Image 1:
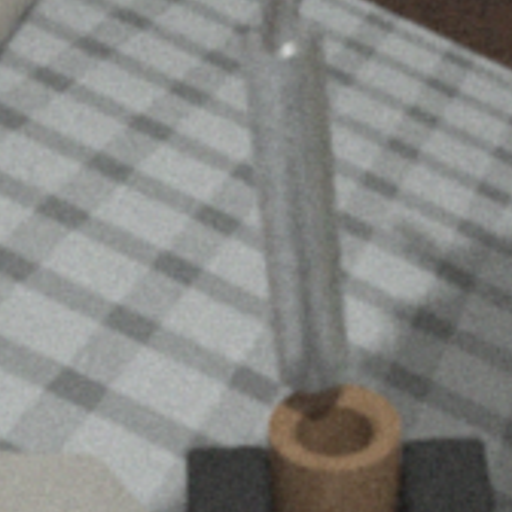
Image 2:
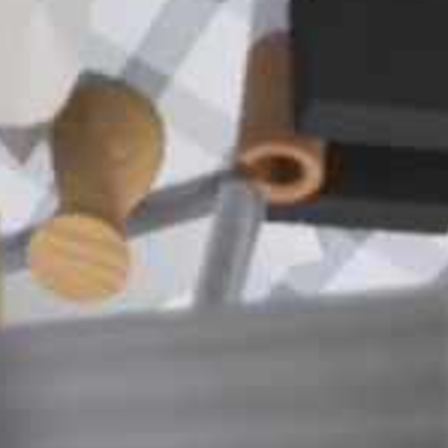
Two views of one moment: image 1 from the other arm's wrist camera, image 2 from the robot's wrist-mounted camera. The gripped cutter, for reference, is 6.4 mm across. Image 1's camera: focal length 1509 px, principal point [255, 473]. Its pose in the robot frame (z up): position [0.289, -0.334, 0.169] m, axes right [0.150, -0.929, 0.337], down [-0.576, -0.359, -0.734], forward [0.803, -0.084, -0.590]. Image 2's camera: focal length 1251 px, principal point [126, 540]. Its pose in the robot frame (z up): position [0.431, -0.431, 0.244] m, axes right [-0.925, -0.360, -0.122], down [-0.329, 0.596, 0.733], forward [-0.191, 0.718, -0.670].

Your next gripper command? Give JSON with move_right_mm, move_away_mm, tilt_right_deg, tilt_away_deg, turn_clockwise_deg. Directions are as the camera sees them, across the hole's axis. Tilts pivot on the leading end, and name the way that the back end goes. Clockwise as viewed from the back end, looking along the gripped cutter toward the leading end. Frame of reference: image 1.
{"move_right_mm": 1.8, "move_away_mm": -3.6, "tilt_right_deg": 5, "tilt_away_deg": -6, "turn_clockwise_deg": 0}
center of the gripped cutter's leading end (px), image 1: [314, 377]
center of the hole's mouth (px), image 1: [334, 425]
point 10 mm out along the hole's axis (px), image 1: [335, 333]
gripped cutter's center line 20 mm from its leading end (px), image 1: [293, 167]
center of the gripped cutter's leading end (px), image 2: [244, 191]
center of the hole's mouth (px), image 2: [276, 174]
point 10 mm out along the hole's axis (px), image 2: [270, 238]
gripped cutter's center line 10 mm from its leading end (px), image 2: [228, 257]
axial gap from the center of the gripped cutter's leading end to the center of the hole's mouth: 2.5 mm
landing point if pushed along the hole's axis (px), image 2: [246, 176]
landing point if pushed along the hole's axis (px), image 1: [314, 399]
